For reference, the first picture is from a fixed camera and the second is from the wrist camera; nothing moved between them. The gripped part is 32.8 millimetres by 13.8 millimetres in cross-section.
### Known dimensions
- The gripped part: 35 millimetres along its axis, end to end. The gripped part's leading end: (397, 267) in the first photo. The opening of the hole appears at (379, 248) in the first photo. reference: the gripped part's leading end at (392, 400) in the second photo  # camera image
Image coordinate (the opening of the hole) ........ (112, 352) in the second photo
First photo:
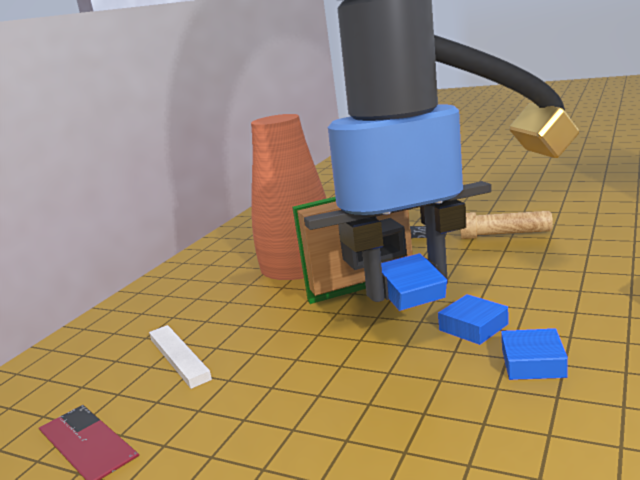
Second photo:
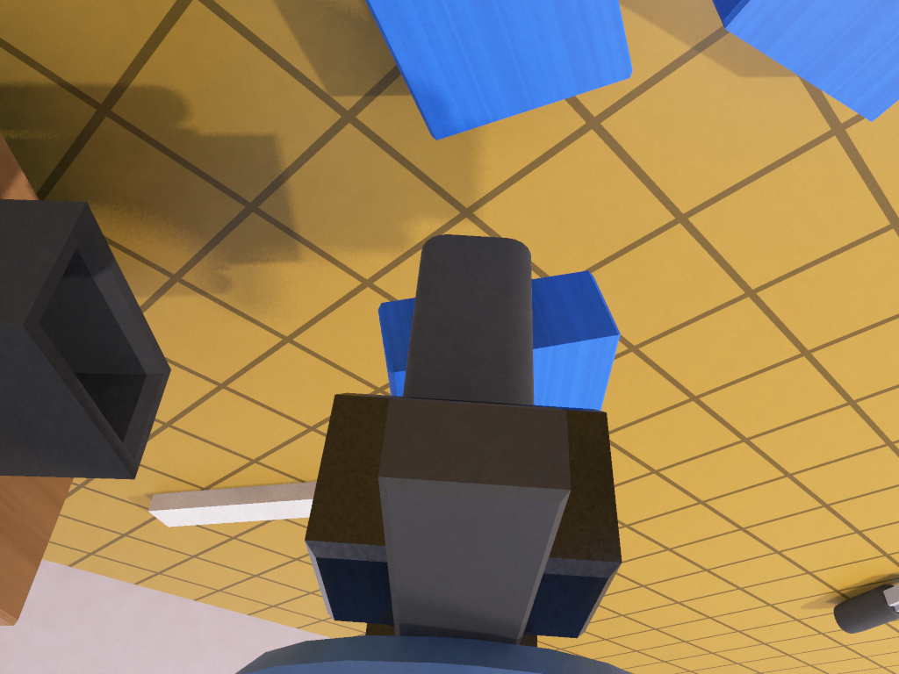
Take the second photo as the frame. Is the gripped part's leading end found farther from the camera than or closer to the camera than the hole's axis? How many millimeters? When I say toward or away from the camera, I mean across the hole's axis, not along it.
farther, 3.6 mm
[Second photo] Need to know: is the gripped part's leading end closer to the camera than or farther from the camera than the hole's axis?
farther
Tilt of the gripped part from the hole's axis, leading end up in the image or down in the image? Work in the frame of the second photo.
down
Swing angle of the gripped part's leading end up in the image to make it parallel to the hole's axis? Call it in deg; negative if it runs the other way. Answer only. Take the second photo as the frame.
+11
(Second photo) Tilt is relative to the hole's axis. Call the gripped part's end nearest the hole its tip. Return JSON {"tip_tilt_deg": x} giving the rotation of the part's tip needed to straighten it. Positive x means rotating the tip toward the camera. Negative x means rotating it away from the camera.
{"tip_tilt_deg": -5}
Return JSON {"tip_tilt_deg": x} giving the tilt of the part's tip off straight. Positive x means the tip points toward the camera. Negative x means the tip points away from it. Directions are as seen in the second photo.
{"tip_tilt_deg": 5}
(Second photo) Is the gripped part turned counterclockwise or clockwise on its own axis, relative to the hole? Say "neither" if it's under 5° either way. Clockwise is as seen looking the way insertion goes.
neither
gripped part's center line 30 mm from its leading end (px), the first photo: (420, 291)
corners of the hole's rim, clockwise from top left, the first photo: (357, 244), (399, 233), (401, 251), (359, 263)
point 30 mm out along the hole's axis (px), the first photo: (397, 261)
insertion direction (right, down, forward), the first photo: [-0.32, -0.30, 0.90]
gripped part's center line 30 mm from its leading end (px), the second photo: (566, 370)
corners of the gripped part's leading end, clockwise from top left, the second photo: (377, 310), (388, 372), (404, 479), (395, 422)
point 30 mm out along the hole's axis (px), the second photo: (299, 358)
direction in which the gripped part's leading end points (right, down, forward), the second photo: [-0.98, 0.16, -0.10]
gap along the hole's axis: 44.9 mm
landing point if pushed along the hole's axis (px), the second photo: (120, 392)
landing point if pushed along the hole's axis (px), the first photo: (370, 246)
